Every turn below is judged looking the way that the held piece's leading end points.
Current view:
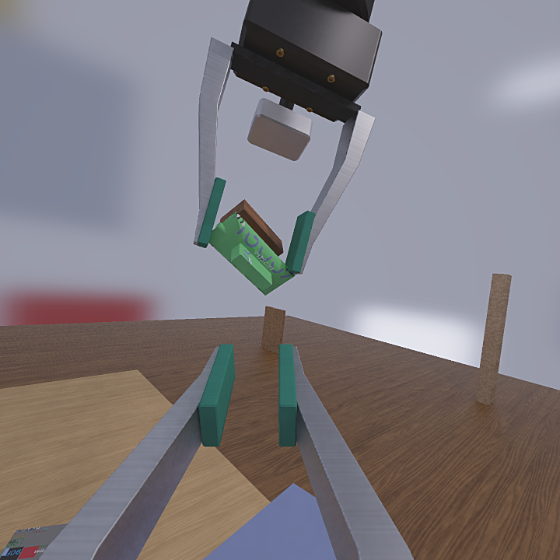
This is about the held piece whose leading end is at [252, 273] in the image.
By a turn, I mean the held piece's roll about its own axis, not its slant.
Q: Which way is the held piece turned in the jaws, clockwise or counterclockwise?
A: counterclockwise
